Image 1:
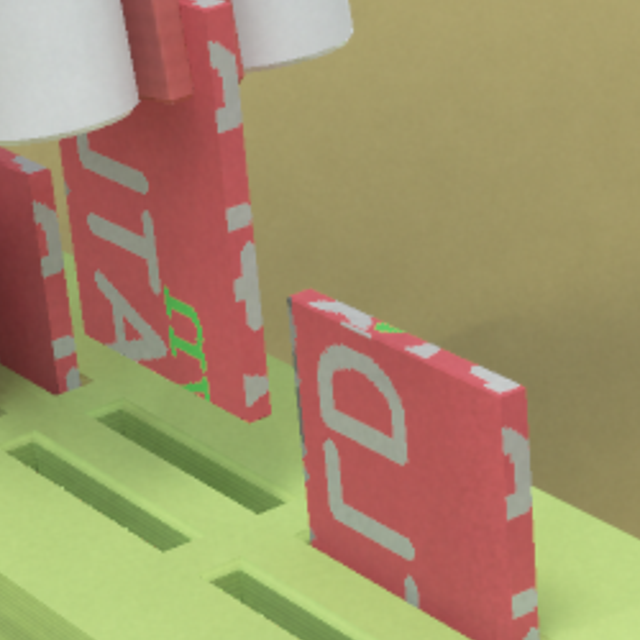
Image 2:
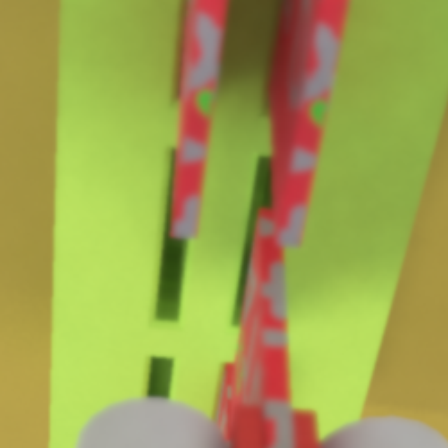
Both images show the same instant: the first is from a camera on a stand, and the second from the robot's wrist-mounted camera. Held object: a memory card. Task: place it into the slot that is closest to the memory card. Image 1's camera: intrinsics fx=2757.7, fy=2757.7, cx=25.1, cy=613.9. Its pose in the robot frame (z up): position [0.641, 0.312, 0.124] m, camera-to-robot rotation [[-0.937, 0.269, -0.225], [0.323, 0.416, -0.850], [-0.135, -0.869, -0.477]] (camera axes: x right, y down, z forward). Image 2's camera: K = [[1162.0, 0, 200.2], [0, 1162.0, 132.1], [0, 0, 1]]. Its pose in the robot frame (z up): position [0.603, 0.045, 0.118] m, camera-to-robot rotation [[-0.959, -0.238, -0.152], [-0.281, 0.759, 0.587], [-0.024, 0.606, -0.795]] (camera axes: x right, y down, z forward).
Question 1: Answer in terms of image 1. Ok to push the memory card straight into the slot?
Yes. It's lined up and straight, so push it straight in.
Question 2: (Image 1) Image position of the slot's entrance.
[187, 453]
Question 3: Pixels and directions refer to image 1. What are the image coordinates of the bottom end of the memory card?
[174, 374]
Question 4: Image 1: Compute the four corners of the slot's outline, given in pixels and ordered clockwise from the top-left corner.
[93, 412], [120, 401], [289, 497], [259, 509]
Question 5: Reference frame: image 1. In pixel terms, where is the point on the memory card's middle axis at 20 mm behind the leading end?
[145, 132]
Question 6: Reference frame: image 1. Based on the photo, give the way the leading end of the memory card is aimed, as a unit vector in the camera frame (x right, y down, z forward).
[0.13, 0.87, 0.48]
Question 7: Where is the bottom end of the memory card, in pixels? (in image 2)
[254, 298]
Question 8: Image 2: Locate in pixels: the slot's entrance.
[256, 251]
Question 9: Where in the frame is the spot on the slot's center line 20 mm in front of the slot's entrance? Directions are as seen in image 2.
[259, 401]
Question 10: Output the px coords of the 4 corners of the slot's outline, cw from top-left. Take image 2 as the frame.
[258, 158], [285, 161], [255, 332], [230, 330]
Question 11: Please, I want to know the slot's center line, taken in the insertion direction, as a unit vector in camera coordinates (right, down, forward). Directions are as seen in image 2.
[0.02, -0.61, 0.80]
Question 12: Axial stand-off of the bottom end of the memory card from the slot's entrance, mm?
6.9 mm
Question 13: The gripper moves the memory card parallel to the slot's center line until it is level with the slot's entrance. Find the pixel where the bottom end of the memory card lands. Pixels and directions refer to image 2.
[254, 250]
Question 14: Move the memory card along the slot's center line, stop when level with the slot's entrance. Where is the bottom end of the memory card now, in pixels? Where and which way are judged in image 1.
[183, 454]
